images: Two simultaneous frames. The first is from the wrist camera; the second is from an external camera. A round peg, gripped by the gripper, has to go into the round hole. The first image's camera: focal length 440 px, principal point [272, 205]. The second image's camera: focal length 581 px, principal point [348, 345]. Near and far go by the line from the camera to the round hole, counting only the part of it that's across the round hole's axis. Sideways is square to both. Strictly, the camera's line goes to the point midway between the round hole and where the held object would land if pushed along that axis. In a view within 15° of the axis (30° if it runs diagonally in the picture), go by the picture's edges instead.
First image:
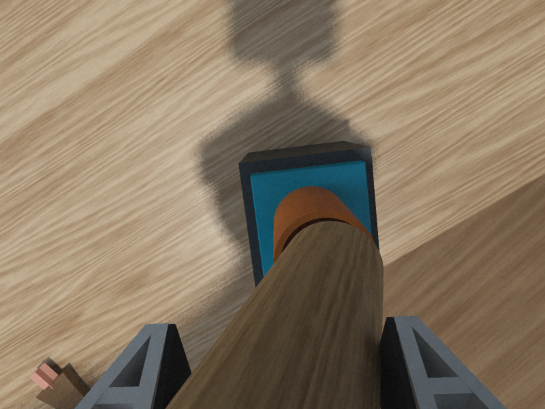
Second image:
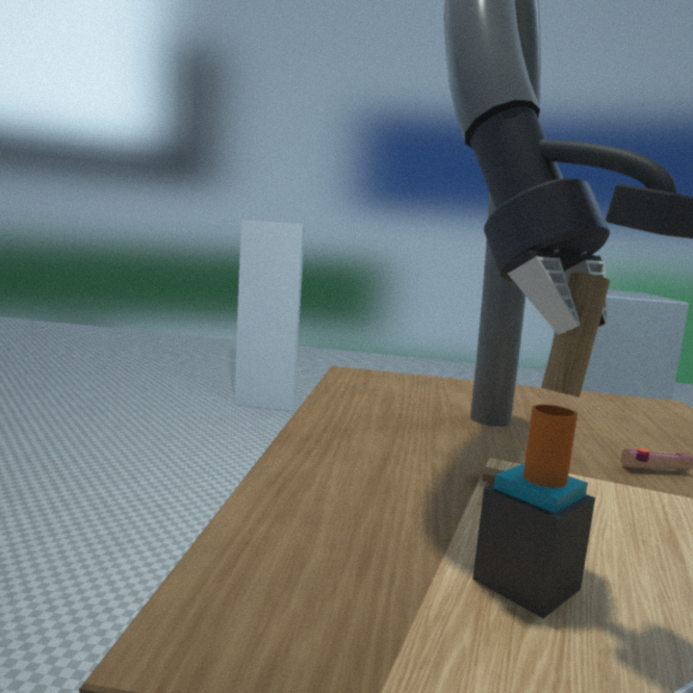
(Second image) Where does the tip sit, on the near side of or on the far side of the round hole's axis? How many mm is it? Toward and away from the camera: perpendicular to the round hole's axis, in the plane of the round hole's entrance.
near side, 1 mm
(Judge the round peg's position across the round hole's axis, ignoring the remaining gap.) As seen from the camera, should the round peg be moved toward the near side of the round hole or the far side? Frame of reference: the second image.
far
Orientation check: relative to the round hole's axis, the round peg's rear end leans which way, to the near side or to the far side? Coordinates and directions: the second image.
far side
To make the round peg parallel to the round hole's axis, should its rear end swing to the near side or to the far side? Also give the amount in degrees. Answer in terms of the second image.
near side, 13°
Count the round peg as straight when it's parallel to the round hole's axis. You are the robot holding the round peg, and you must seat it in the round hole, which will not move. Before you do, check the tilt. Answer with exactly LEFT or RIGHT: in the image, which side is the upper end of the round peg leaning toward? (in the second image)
RIGHT
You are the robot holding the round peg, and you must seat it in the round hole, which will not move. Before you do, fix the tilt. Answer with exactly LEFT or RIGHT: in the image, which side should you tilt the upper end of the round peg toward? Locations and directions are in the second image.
LEFT
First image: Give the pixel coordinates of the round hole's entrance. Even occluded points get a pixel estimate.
[325, 261]
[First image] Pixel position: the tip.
[332, 269]
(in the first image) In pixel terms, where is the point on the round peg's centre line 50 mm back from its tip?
[290, 387]
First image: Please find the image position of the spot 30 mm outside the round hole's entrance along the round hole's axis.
[341, 304]
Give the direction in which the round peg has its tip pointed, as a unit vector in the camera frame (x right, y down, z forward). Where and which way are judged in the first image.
[0.25, -0.20, 0.95]
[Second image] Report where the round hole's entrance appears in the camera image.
[554, 410]
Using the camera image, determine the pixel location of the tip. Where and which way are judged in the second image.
[559, 392]
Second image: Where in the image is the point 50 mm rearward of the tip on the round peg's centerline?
[578, 320]
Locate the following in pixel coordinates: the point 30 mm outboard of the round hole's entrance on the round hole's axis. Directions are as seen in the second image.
[560, 367]
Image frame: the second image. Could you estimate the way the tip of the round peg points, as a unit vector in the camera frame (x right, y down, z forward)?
[-0.25, 0.97, 0.01]
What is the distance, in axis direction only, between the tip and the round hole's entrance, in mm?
13 mm
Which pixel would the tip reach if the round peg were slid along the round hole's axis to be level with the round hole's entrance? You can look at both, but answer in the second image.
[557, 411]
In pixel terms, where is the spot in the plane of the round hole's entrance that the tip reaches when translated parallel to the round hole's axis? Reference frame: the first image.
[326, 254]
